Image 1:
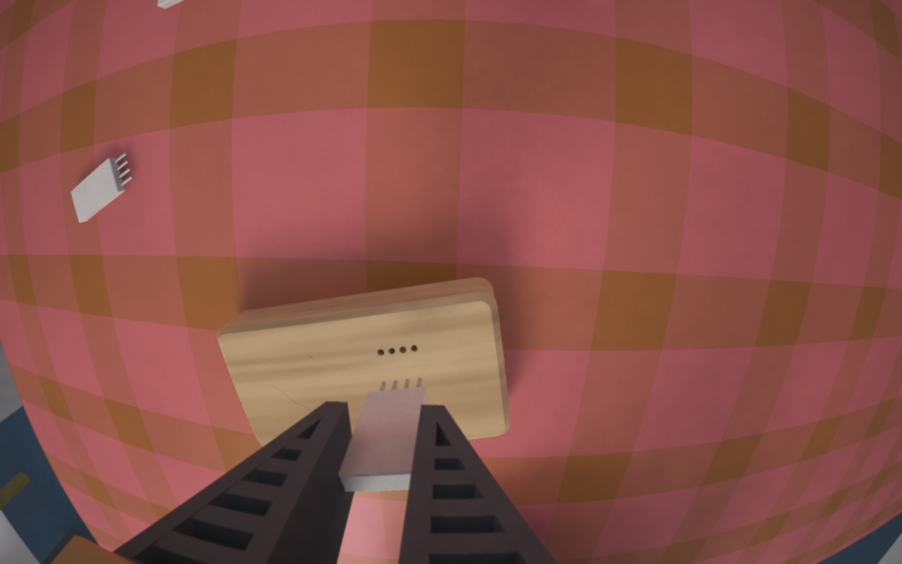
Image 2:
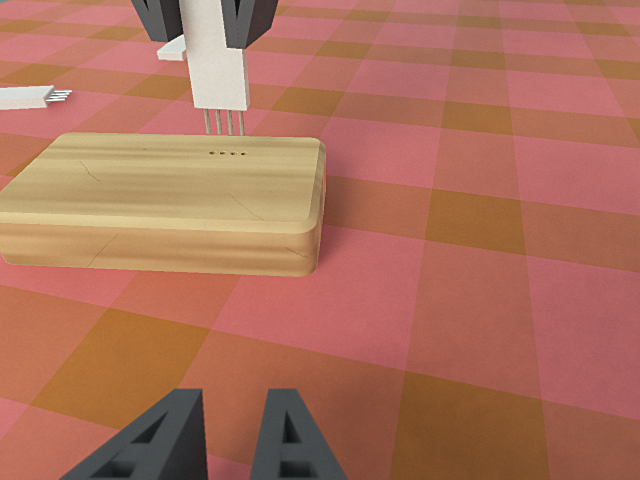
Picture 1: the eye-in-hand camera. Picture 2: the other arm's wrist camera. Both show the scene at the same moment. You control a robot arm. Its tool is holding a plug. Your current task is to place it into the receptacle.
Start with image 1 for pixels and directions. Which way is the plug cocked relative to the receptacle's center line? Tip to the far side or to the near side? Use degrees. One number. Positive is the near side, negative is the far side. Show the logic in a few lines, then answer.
If it were straight, the plug would be seen about 32° from end-on
It's seen about 29° from end-on
Its tail end leans 32 - 29 = 3° to the near side, so its tip points to the far side
Final answer: -3
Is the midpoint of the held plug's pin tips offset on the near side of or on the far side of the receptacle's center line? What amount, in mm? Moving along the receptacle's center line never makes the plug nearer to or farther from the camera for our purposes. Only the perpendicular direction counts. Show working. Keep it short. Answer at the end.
Image 1: tip at x=401, y=381, receptacle at x=397, y=350
Image 2: tip at x=225, y=133, receptacle at x=228, y=152
Let g be the gap along the axis, d the offset away from image 1's camera, and s the offset to the right in image 1
s ≈ 2.8 mm
In image 1 it looks 5.9 mm out along the axis: 0.46 g + 0.89 d - 0.03 s = 5.9
In image 2 it looks 4.2 mm out along the axis: 0.88 g - 0.35 d - 0.32 s = 4.2
Solving: g = 7.0 mm, d = 3.1 mm
Final answer: Far side, 3.1 mm
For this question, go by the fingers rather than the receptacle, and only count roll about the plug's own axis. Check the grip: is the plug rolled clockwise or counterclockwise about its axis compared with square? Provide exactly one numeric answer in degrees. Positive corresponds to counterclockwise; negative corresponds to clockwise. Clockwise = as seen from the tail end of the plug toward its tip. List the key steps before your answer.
Across its tip, its midline runs from x=381, y=383 to x=421, y=379
Square in the fingers, that would run from x=381, y=381 to x=422, y=381
So it's rolled about 8° counterclockwise
Final answer: +8
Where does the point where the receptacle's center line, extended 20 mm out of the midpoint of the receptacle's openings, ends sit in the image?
x=380, y=399
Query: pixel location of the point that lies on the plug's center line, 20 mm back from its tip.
x=388, y=438
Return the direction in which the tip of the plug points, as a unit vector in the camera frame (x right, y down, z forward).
[0.00, -0.25, 0.97]
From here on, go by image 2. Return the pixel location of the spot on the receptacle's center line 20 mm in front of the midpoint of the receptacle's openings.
x=216, y=69
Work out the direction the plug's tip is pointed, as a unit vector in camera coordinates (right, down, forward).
[-0.02, 0.79, 0.61]
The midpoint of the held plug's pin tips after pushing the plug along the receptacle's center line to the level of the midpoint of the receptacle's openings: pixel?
x=229, y=161
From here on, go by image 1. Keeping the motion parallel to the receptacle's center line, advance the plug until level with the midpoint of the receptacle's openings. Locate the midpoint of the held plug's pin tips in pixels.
x=406, y=365
